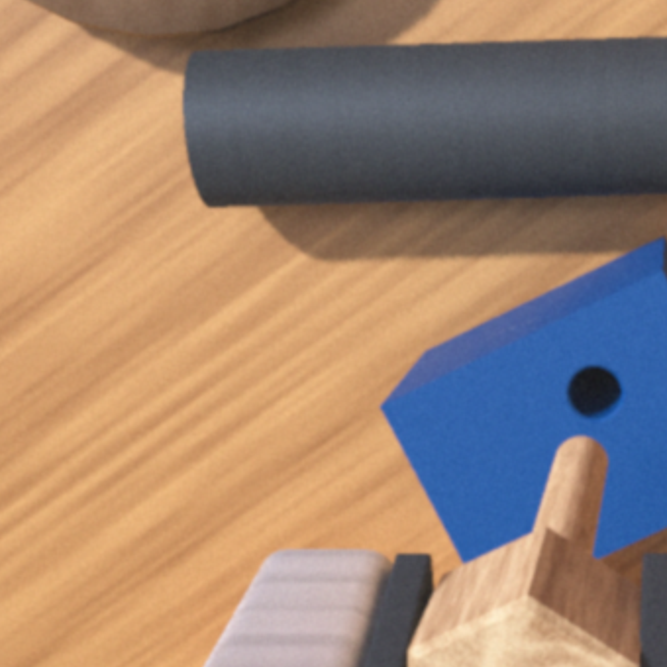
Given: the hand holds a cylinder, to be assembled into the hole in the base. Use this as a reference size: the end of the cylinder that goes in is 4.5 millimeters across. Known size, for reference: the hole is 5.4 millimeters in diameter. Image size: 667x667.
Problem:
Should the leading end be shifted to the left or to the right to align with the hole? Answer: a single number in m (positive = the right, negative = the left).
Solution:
-0.0002

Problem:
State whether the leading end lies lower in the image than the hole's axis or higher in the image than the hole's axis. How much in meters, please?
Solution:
0.0002 m higher

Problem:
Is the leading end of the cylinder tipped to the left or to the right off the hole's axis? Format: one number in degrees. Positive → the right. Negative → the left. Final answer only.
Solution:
0

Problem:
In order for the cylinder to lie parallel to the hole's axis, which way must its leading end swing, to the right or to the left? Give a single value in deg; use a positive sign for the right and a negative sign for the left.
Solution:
0

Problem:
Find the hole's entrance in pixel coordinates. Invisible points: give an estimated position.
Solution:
[595, 393]

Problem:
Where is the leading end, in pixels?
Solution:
[581, 462]

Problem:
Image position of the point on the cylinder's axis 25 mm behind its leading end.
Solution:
[562, 541]

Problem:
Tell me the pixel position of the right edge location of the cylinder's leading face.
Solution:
[608, 462]

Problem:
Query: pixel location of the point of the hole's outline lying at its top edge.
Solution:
[595, 367]

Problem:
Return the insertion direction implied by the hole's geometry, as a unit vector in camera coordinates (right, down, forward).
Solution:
[0.00, -0.29, 0.96]

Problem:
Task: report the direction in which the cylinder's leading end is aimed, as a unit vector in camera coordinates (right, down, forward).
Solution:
[0.00, -0.29, 0.96]

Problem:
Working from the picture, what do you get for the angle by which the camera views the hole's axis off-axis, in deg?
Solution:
11

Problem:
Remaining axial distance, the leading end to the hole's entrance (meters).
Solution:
Hard to tell from nearly end-on: about 0.0190 to 0.0380 m. A look from the side would settle it.

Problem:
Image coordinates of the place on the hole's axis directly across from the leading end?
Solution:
[578, 464]

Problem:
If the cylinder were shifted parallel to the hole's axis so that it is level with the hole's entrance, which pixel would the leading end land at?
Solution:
[597, 391]
